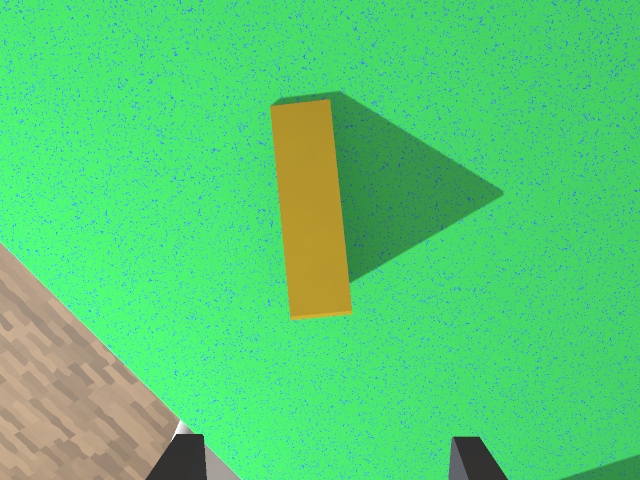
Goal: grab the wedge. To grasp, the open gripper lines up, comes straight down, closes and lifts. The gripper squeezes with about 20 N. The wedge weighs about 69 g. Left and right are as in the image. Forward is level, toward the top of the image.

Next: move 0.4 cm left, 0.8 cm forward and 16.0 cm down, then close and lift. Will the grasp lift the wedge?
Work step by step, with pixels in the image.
Open fingertips: [261, 244] and [381, 245]
Their height above the table: 2.0 cm
Way in: clear.
The fingers overlap it by 1.5 cm from their tips.
Width at the pads: 3.2 cm
Once gripped, the pads press on it about 5° from head-on.
Weight: about 69 g
Center of mass: [314, 232], 0.6 cm horizontally from the middle of where it's gripped
The pads can hold that.
Answer: Yes

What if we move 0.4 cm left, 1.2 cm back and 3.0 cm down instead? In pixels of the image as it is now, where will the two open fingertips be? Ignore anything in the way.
[214, 428] and [415, 430]

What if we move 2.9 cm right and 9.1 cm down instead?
[320, 313] and [474, 314]

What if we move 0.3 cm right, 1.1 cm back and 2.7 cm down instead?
[234, 430] and [439, 431]
